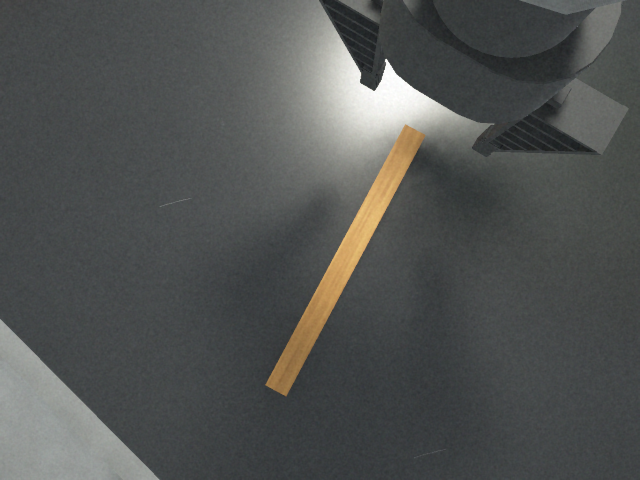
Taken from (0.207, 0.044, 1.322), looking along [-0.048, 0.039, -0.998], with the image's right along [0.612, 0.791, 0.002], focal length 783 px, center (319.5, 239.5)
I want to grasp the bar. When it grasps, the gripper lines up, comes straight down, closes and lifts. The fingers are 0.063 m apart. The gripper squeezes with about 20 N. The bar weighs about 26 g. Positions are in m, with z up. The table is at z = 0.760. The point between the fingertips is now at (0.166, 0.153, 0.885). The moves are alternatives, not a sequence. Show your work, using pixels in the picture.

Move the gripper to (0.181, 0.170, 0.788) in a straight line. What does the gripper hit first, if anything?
Path of the gripper's tip: (426, 113) to (439, 146)
Height above the table: 0.125 m to 0.028 m
Nothing is in the way.
Answer: Nothing

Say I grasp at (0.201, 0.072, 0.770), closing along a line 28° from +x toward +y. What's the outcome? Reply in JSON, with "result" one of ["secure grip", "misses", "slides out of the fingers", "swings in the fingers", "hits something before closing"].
Open fingertips: (304, 239) and (386, 276)
Their height above the table: 0.010 m
Way in: clear.
The fingers overlap it by 0.003 m from their tips.
Width at the pads: 0.016 m
Once gripped, the pads press on it head-on.
Weight: about 26 g
Center of mass: (346, 259), 0.001 m horizontally from the middle of where it's gripped
The pads can hold that.
Answer: {"result": "secure grip"}
